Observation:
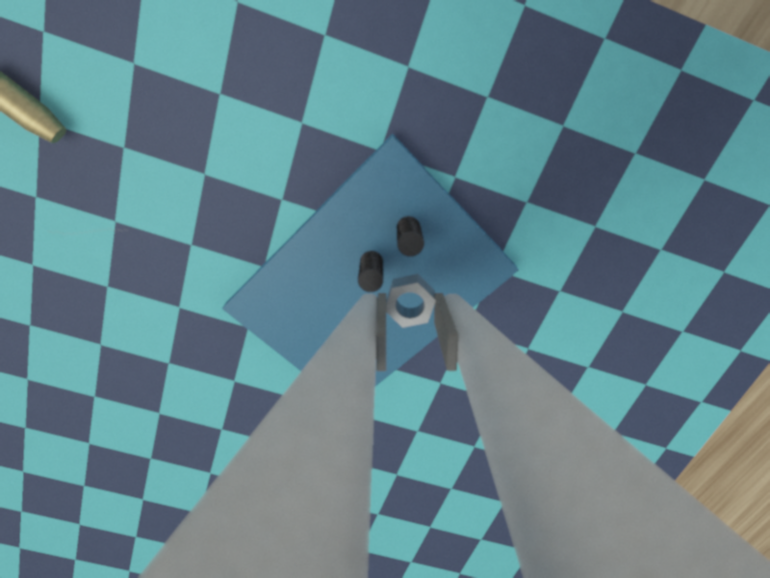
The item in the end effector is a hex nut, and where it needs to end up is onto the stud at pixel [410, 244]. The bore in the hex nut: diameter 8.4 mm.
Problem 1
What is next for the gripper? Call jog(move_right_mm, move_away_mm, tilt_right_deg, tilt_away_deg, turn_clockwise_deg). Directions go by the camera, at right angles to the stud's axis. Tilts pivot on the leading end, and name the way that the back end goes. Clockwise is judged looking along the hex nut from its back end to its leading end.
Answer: jog(1.8, -14.6, 3, 1, 0)
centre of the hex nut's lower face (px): x=410, y=295
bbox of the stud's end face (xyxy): [397, 232, 424, 257]
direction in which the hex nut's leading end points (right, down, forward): [0.06, -0.42, 0.90]
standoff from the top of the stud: 3 mm
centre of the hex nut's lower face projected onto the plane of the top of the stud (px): x=409, y=290
